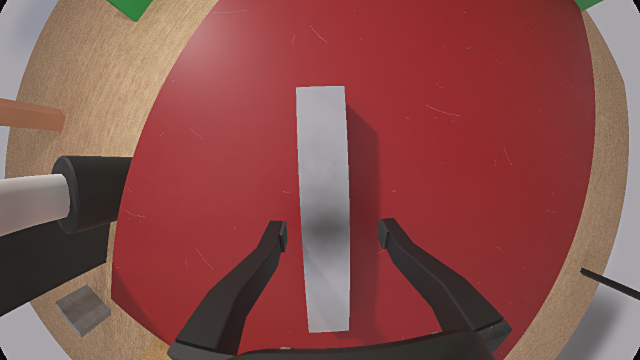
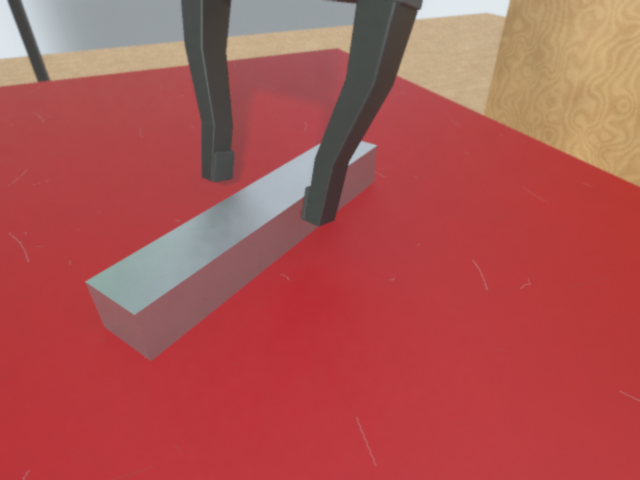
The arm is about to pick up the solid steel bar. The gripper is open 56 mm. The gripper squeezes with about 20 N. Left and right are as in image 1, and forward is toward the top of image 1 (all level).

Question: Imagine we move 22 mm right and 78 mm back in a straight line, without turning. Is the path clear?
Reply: No
